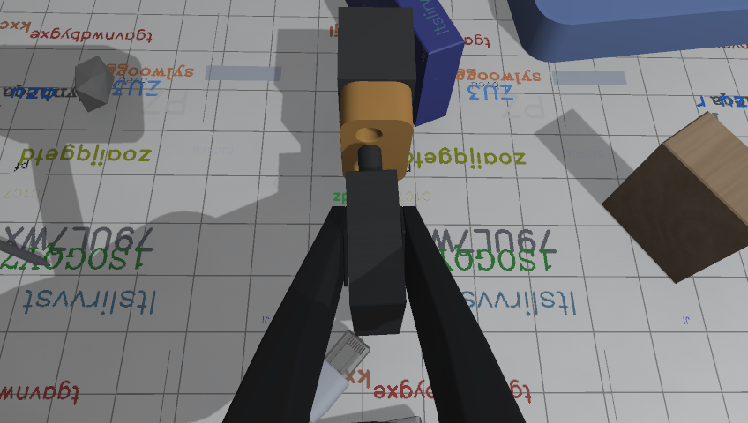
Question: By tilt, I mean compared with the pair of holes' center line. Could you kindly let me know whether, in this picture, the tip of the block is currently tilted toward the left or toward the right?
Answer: The tip is tilted toward the left.
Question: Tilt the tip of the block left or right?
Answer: Right
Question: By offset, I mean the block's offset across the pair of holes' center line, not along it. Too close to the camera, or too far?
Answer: Too far.
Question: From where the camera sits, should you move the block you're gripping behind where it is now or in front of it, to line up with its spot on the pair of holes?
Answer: In front
